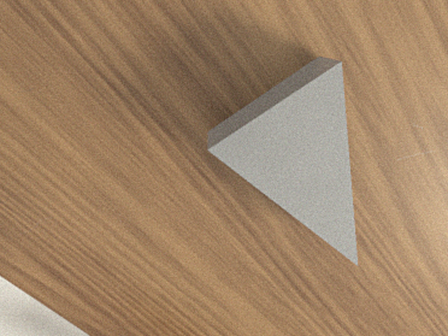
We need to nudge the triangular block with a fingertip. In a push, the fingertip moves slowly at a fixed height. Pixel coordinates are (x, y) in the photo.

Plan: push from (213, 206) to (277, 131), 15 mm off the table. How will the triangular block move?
It slides, and turns clockwise by about 35° (seen from above).
